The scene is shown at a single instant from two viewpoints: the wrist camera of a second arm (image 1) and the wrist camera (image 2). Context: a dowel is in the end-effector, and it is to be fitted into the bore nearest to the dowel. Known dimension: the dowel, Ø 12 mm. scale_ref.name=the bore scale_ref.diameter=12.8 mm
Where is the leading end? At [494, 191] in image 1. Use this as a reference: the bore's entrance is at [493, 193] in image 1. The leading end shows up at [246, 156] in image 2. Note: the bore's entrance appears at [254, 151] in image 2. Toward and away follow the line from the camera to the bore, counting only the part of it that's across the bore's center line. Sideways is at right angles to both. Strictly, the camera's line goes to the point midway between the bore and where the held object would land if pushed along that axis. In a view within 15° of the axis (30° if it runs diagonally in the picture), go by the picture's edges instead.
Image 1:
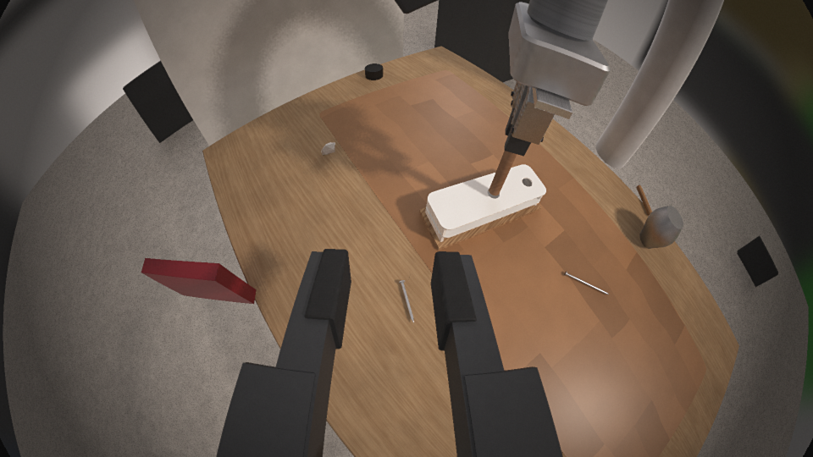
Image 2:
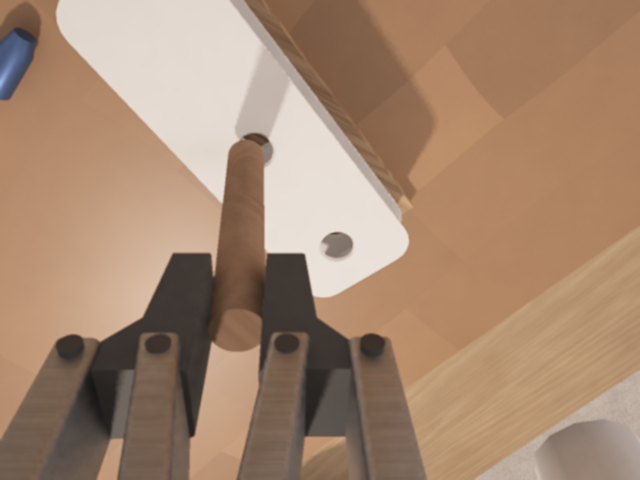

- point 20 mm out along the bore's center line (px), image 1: [498, 182]
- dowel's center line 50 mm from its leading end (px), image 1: [508, 158]
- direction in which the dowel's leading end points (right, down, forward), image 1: [-0.04, 0.52, 0.85]
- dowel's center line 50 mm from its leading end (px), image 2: [241, 238]
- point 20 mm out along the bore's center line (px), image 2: [250, 178]
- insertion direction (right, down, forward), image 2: [-0.03, -0.55, 0.83]
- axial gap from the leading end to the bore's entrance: 7 mm
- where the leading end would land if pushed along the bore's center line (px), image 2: [247, 148]
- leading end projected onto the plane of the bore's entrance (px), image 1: [492, 194]
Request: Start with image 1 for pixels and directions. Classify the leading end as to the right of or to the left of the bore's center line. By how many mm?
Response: 0 mm
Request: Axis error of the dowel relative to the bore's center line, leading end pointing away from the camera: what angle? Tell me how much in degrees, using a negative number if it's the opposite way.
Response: -3
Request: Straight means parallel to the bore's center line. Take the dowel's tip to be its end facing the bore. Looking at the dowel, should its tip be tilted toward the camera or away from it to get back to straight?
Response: away
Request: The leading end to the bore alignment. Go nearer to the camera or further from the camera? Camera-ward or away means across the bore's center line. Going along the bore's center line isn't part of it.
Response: further
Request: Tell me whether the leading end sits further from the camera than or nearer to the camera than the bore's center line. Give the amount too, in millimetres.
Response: nearer, 3 mm
